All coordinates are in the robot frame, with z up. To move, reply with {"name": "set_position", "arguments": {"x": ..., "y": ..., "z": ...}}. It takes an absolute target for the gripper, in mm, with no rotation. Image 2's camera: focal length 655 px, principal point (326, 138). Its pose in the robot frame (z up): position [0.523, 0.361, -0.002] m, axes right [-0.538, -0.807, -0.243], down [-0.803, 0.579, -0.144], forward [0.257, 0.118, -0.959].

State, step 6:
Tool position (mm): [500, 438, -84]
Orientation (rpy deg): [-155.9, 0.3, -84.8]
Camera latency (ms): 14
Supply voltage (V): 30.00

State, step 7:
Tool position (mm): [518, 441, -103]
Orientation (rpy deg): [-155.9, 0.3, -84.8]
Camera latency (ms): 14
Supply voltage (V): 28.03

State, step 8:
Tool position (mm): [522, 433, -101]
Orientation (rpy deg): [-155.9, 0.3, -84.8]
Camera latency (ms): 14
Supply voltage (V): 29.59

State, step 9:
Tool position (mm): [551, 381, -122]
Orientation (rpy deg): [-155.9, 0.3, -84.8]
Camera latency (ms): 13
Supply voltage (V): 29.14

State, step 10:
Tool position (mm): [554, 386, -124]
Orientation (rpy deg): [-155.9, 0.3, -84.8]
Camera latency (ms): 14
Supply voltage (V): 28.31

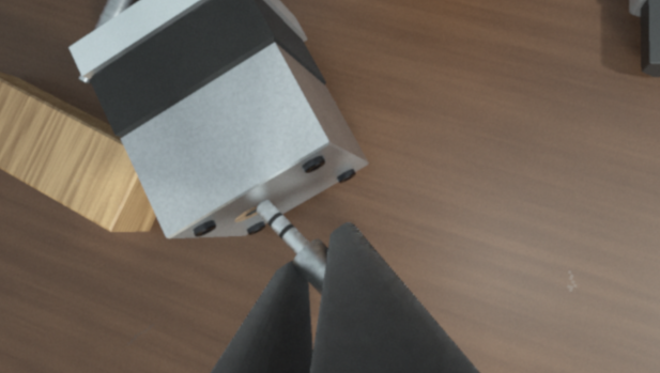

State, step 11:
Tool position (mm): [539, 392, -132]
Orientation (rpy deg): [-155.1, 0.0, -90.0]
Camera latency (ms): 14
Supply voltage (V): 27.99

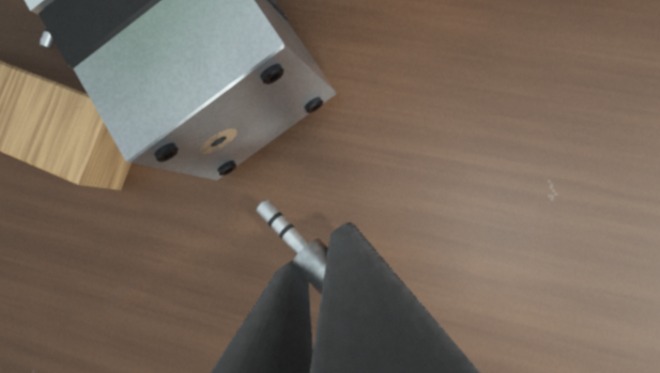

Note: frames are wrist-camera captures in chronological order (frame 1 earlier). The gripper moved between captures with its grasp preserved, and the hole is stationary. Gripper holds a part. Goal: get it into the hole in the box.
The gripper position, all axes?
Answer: [539, 392, -132]

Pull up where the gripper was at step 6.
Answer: [500, 438, -84]

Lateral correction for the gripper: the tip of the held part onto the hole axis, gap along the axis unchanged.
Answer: {"name": "set_position", "arguments": {"x": 539, "y": 392, "z": -130}}

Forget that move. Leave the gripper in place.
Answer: {"name": "set_position", "arguments": {"x": 539, "y": 392, "z": -132}}
